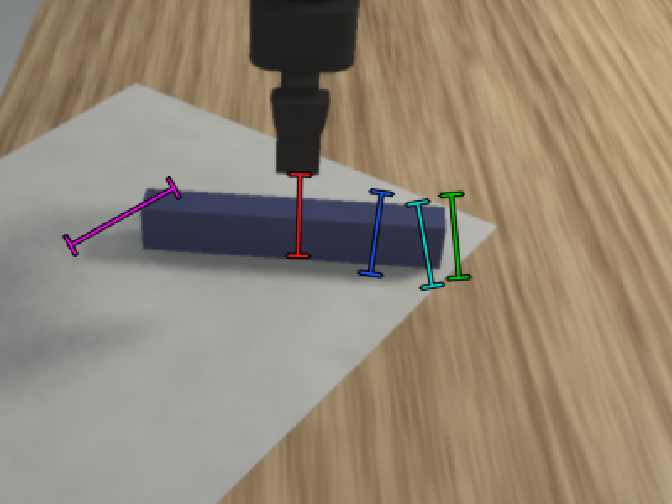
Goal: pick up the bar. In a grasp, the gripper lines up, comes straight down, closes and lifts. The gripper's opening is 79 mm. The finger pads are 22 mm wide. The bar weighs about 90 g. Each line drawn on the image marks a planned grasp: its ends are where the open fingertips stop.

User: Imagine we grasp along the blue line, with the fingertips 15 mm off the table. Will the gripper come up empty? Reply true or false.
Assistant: false
